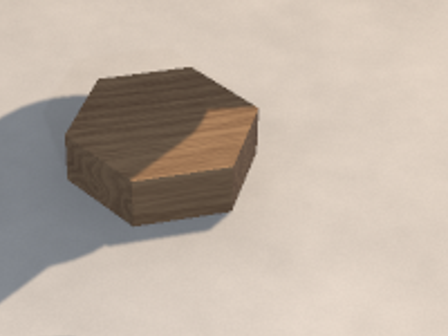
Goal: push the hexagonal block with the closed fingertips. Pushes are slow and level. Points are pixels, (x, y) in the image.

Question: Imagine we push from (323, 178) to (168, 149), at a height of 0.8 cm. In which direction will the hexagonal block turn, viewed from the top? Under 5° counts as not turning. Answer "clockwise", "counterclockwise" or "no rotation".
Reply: no rotation
